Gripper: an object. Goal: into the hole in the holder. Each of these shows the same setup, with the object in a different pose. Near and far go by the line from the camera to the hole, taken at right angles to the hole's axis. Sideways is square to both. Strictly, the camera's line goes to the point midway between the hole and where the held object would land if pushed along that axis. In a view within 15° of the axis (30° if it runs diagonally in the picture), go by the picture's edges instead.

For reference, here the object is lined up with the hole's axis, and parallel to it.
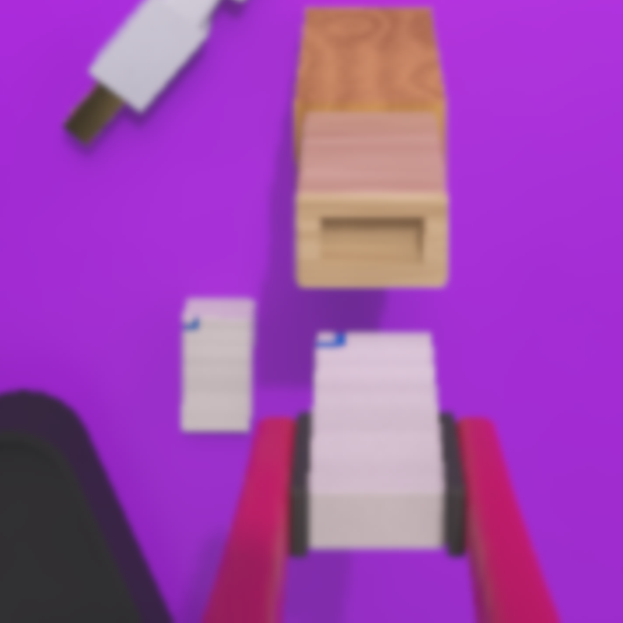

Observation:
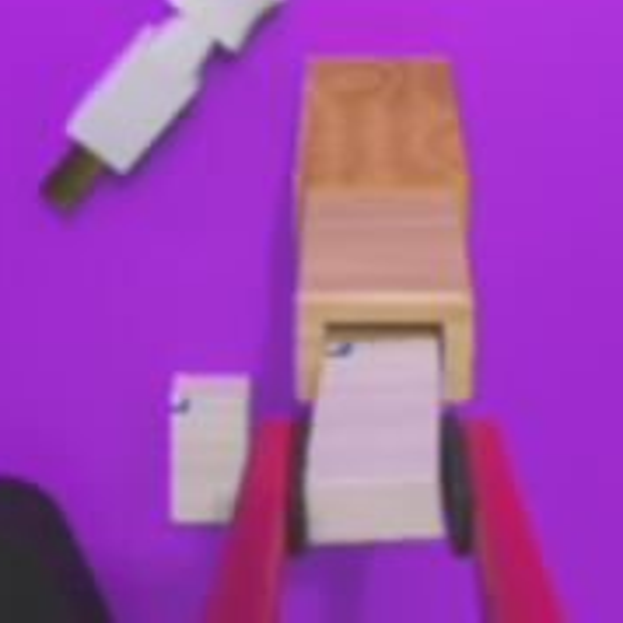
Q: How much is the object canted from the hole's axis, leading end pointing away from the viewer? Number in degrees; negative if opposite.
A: 5.2
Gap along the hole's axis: 1.2 mm

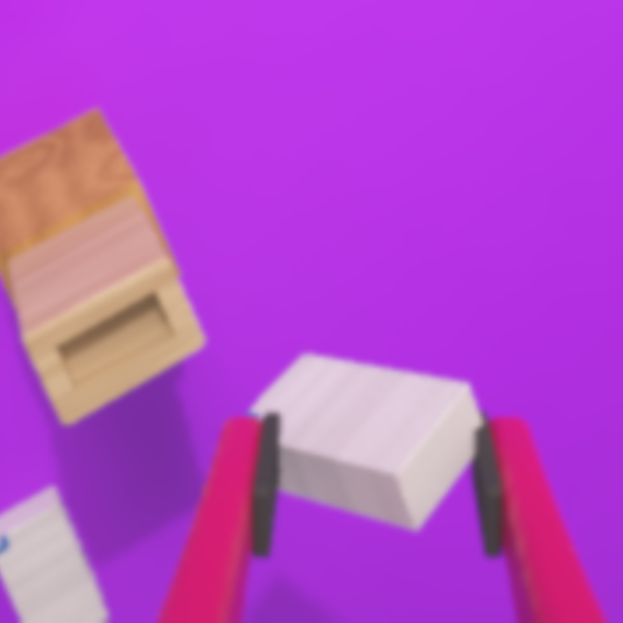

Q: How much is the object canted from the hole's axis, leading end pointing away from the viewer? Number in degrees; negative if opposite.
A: 0.7
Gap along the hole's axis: 33.3 mm

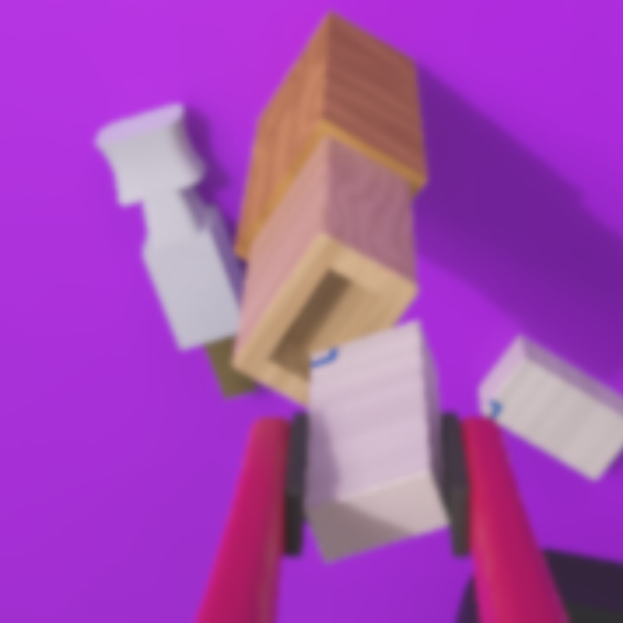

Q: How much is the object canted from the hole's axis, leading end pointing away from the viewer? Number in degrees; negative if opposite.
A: 1.2
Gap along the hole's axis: 2.7 mm

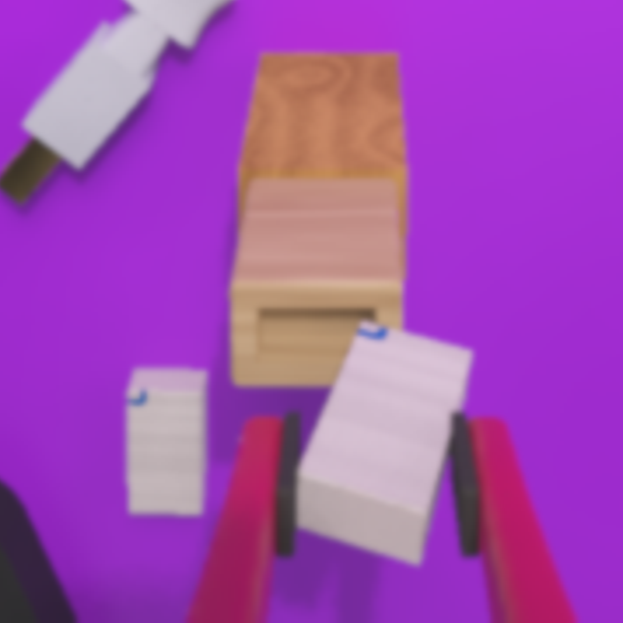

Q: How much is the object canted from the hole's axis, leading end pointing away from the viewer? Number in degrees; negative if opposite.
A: -1.2
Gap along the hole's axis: 5.7 mm

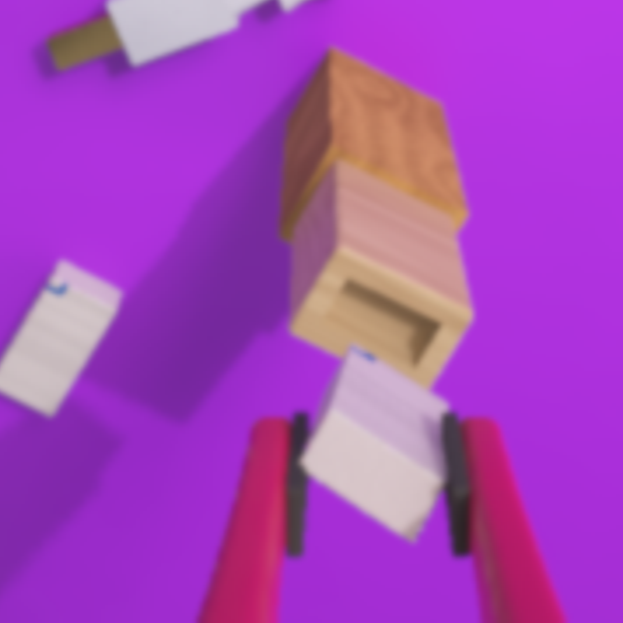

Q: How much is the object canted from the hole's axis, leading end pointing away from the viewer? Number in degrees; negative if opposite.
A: 19.6
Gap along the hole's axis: 19.5 mm
